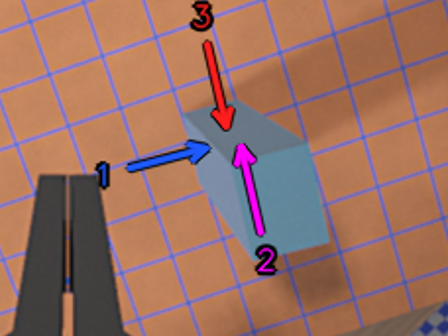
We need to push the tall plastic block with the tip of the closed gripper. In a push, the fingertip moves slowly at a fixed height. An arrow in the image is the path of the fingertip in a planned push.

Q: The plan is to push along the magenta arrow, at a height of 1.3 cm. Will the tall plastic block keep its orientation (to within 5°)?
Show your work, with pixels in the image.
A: The push goes from (260, 232) to (241, 147).
In the image, it goes mostly up.
The center of mass is at (243, 167). Projected to the push's height, it's at (223, 147).
The push's line passes right of the center of mass.
Pushing up, right of the center of mass, turns it counterclockwise.
Answer: No
